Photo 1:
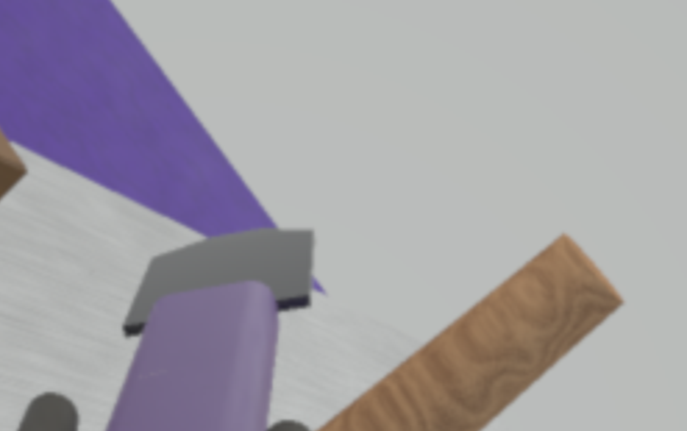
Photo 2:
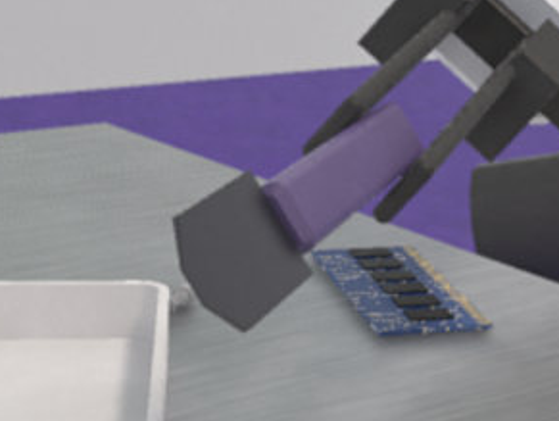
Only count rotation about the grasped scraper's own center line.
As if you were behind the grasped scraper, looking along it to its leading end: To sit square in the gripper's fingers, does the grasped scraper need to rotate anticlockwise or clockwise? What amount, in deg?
clockwise, 18°
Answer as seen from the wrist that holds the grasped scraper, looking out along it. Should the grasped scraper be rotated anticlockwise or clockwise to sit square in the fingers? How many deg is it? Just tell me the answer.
clockwise, 18°
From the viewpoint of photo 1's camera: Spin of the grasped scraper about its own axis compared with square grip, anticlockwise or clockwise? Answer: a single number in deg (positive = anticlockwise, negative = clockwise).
18
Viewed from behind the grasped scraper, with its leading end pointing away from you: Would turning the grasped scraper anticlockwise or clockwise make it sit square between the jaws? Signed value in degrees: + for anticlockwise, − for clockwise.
-18
